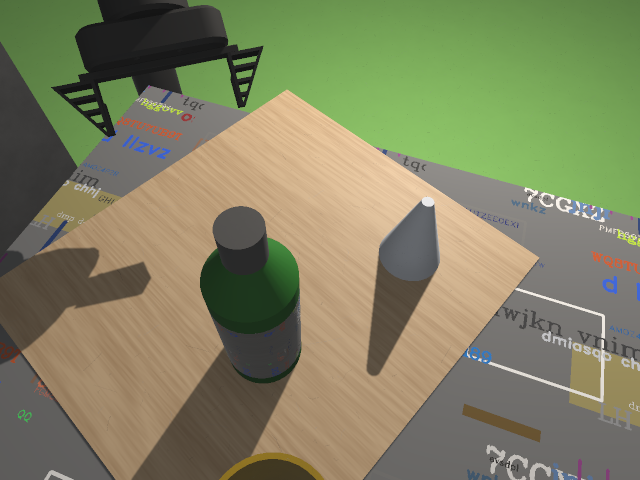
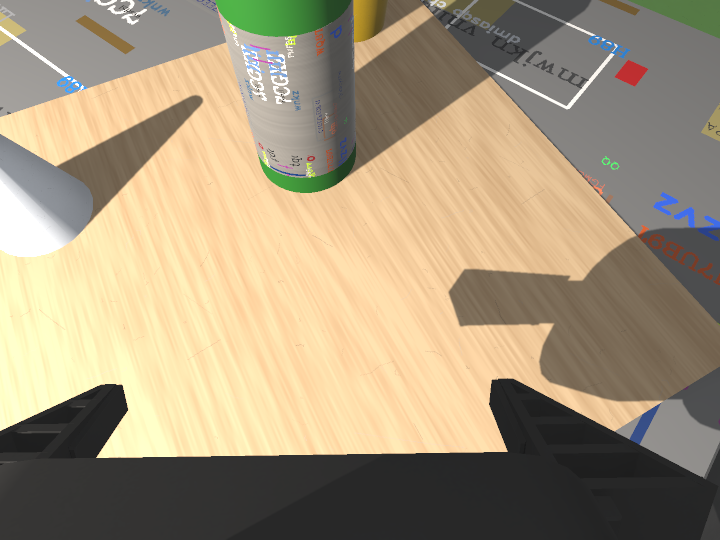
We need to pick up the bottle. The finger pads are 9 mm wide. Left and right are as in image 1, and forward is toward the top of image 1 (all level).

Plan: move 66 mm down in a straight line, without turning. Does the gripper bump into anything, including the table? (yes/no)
no
